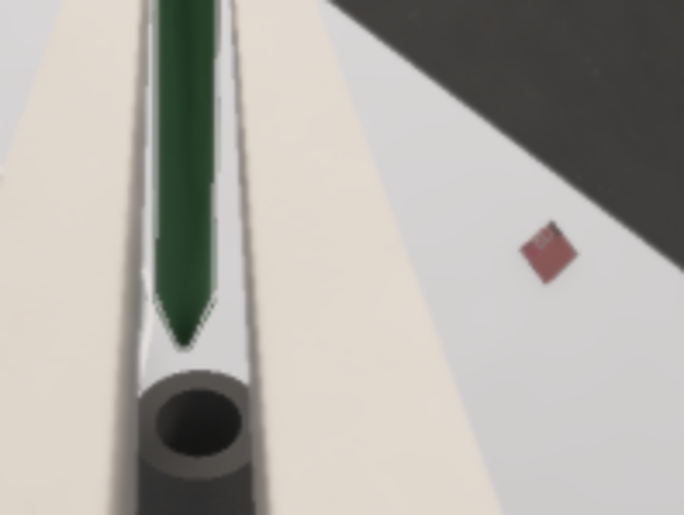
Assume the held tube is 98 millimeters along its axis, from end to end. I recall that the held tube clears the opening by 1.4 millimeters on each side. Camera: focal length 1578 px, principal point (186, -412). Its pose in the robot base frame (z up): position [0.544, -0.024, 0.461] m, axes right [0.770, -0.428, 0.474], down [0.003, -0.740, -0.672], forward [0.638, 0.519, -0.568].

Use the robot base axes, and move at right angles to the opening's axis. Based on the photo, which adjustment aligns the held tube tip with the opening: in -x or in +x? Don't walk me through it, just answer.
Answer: -x

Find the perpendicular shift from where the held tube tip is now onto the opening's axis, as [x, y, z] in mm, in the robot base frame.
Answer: [-1.8, -4.5, 2.8]

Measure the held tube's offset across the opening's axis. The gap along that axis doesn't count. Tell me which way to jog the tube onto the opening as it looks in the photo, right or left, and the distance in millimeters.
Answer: Right, 1.7 millimeters

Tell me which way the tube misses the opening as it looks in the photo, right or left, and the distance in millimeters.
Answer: Left, 1.7 millimeters

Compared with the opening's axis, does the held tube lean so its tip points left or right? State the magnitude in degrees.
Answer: left, 2 deg

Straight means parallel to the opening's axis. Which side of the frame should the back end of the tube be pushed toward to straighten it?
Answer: Left

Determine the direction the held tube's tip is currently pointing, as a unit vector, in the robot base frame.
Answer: [0.15, -0.59, -0.79]

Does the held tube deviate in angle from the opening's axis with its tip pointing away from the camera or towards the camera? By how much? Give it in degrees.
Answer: towards, 2 deg

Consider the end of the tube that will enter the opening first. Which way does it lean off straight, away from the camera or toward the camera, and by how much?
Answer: Toward the camera, 2°

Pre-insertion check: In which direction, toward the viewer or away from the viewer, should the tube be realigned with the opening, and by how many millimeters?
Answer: Toward the viewer, 5.3 mm

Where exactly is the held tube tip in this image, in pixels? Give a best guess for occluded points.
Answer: (183, 347)

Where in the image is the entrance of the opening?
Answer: (198, 422)

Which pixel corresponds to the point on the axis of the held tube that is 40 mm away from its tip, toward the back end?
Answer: (185, 76)

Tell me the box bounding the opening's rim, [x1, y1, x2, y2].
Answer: [155, 389, 241, 456]

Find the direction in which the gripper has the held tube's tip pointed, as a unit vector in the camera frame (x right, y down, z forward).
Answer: [-0.01, 0.97, 0.24]

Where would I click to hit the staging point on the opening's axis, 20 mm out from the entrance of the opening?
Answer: (195, 293)

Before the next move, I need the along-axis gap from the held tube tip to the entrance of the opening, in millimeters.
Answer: 7.1 mm

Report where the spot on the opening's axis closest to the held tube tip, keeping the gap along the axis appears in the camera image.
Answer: (197, 377)

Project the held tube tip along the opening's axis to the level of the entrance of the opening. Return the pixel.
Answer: (184, 391)
